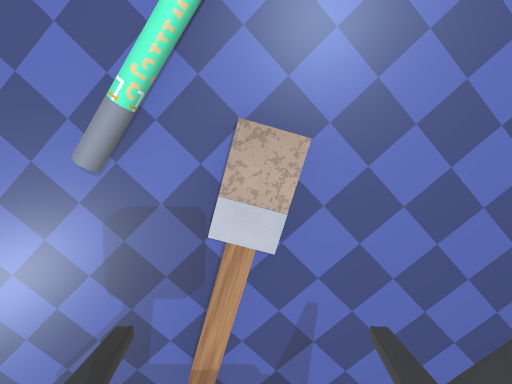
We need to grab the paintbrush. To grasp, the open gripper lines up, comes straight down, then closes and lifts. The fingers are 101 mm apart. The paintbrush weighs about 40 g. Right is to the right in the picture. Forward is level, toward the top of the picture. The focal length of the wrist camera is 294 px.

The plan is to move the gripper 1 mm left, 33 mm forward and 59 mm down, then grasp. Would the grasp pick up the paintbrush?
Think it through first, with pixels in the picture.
Open fingertips: [165, 212] and [335, 213]
Their height above the table: 7 mm
Way in: clear.
The fingers overlap it by 6 mm from their tips.
Width at the pads: 43 mm
Once gripped, the pads press on it about 15° from head-on.
Weight: about 40 g
Center of mass: [240, 246], 24 mm horizontally from the middle of where it's gripped
The pads can hold that.
Answer: Yes

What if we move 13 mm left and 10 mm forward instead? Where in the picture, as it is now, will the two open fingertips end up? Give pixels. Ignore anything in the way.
[99, 309] and [340, 309]
